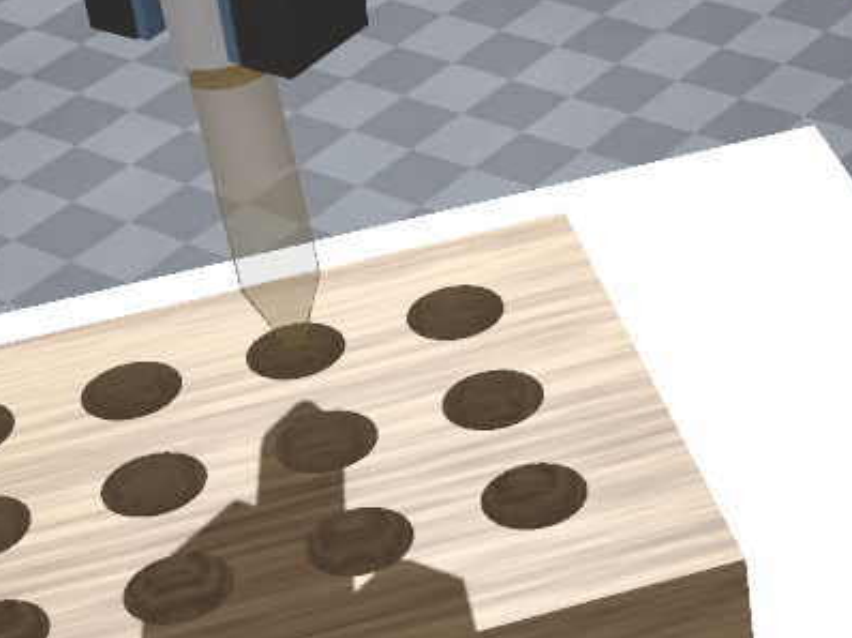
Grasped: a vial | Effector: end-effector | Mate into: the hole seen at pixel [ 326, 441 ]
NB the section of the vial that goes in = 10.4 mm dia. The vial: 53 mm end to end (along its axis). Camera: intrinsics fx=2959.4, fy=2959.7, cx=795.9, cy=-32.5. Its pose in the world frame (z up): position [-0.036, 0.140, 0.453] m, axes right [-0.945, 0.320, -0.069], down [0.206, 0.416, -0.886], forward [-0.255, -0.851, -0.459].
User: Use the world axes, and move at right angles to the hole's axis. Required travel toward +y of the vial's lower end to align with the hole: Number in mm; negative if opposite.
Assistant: +14
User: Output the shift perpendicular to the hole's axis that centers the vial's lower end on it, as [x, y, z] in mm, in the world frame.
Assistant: [-0.5, 14.1, 0.0]
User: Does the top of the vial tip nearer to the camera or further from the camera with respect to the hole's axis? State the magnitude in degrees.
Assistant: 5° further
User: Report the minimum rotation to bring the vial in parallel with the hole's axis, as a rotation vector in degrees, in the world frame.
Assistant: [-5, -3, 0]
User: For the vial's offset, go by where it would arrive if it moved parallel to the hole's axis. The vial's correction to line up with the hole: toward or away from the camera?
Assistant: Toward
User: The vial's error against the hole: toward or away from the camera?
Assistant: Away
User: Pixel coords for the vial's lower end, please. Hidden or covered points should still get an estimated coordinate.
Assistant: (295, 341)
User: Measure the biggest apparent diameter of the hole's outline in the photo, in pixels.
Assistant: 106
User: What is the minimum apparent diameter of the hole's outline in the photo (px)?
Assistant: 60
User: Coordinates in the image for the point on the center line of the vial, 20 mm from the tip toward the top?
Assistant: (262, 206)
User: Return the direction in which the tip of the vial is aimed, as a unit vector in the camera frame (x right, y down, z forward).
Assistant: [0.14, 0.91, 0.39]
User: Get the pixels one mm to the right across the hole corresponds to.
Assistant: 8.0
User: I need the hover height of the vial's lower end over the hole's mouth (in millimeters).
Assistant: 6
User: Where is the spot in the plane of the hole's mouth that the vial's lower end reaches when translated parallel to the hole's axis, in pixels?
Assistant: (302, 382)
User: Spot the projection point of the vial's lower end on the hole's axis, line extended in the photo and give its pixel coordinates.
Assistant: (318, 399)
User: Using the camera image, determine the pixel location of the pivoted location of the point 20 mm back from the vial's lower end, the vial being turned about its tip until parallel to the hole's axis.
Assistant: (272, 210)
